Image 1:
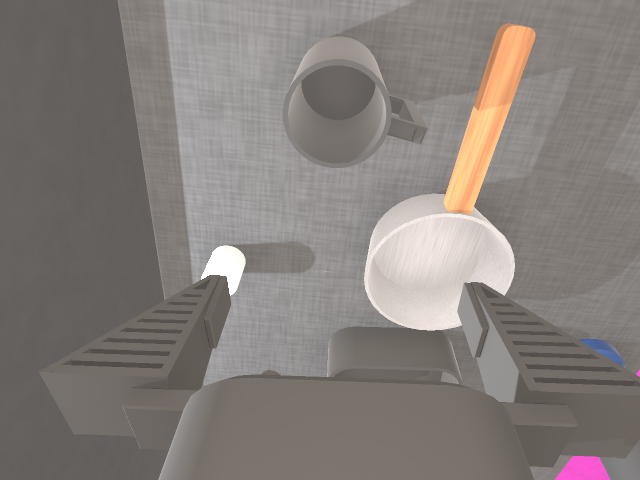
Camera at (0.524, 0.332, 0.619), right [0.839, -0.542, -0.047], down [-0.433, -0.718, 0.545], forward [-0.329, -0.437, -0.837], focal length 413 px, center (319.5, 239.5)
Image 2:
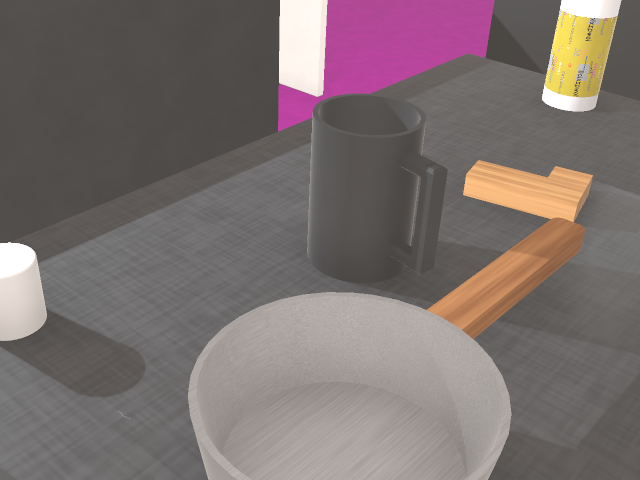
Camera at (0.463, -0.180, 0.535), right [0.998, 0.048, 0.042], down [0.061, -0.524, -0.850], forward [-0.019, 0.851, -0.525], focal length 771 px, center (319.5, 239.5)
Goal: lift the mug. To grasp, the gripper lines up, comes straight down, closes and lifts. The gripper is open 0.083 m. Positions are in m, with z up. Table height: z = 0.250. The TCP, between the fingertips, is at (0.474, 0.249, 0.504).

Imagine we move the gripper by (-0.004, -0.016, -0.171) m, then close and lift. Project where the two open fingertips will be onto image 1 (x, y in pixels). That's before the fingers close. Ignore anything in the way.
(293, 156) and (407, 158)

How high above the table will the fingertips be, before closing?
0.083 m

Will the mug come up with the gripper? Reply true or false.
false

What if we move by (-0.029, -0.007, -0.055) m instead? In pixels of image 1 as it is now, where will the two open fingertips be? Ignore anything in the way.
(219, 251) and (384, 255)

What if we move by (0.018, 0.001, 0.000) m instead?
(268, 268) and (510, 274)

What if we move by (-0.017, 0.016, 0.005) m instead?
(160, 287) and (399, 294)

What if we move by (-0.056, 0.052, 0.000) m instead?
(14, 255) and (246, 261)
